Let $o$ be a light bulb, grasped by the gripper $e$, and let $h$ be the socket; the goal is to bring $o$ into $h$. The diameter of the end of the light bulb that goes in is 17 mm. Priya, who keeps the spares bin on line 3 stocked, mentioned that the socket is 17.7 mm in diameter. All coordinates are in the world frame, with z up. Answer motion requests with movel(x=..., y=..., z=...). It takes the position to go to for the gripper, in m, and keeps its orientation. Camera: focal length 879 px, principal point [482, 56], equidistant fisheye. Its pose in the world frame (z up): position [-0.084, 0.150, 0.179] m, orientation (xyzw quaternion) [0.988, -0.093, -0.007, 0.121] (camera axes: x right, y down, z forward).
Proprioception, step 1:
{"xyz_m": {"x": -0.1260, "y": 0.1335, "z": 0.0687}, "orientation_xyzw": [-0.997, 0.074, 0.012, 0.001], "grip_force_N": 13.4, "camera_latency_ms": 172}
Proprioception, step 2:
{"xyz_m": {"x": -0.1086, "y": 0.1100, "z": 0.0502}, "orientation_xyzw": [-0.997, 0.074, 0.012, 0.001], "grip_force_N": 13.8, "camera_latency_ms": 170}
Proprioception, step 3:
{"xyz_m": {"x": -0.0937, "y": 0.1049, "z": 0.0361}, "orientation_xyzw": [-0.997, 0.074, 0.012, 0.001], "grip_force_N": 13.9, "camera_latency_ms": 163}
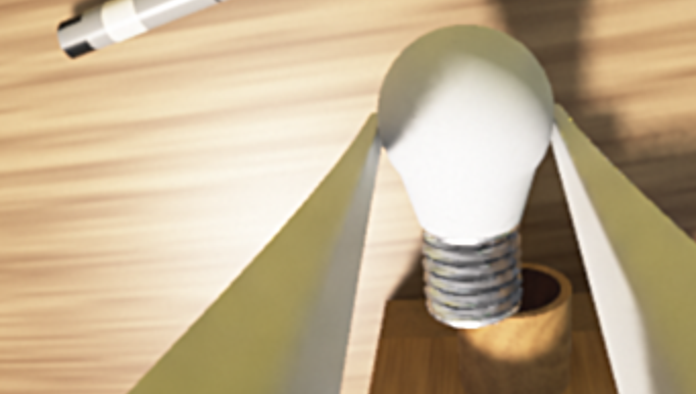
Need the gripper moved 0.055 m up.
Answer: movel(x=-0.0937, y=0.1049, z=0.0911)

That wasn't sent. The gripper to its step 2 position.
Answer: movel(x=-0.1086, y=0.1100, z=0.0502)

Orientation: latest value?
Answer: [-0.997, 0.074, 0.012, 0.001]

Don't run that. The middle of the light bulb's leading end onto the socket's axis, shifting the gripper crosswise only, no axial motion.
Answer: movel(x=-0.0867, y=0.1039, z=0.0287)
